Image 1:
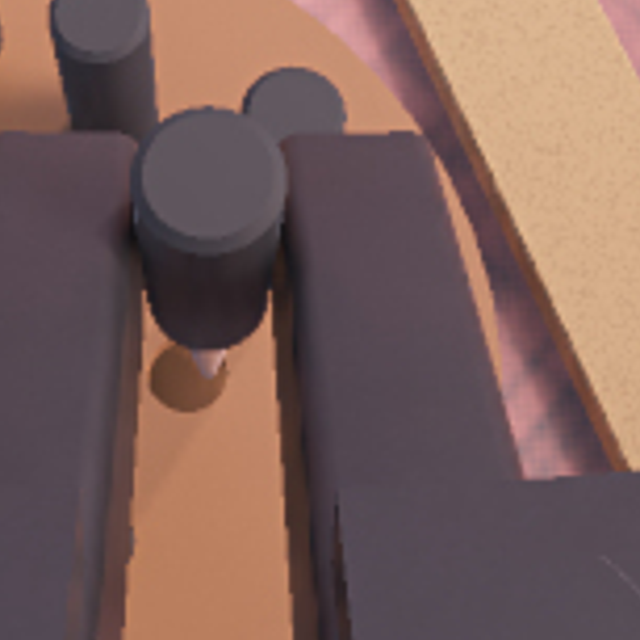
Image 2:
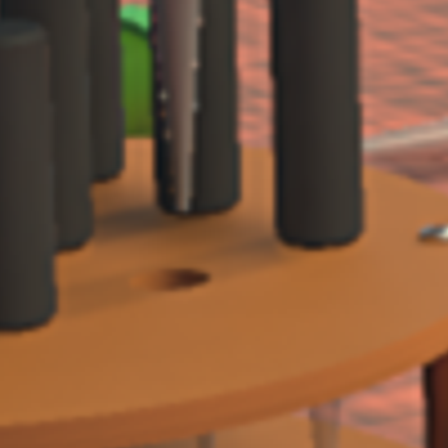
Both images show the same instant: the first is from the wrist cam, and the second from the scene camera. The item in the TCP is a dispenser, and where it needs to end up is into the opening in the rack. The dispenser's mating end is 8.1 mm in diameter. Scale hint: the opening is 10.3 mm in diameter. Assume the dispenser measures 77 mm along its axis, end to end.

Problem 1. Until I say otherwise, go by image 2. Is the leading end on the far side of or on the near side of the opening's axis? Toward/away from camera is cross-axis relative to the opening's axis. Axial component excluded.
Near side
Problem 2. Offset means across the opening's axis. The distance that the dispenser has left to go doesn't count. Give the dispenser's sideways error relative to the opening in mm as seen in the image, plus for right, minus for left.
+1.8 mm
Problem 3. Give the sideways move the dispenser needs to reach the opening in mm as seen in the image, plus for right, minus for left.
-1.8 mm
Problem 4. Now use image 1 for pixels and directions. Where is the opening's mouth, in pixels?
(186, 373)
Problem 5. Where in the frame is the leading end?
(208, 372)
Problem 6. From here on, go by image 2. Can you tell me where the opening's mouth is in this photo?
(169, 279)
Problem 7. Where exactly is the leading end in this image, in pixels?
(182, 209)
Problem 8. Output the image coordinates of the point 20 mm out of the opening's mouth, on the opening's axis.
(164, 128)
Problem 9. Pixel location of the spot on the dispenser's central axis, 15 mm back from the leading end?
(178, 95)
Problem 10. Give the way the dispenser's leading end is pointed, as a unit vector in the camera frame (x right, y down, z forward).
[0.01, 0.99, 0.16]
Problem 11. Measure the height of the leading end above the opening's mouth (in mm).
9.9 mm
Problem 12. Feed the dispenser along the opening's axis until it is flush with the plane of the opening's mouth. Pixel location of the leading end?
(184, 284)
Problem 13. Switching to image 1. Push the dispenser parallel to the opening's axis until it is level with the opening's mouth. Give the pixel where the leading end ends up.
(208, 387)
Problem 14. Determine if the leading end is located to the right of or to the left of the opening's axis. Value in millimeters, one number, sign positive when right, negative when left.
2.7
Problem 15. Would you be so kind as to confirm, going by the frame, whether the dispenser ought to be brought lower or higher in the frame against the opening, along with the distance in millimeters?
Higher, 1.7 mm
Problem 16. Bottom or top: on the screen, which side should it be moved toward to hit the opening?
top
